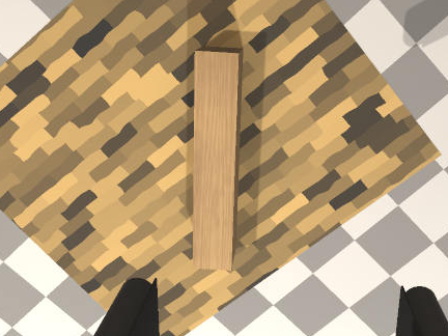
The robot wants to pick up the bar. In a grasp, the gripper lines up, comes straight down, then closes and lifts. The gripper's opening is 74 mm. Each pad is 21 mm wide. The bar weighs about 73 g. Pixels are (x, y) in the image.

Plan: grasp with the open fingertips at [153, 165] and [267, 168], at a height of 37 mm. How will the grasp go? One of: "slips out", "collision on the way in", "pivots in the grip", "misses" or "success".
misses
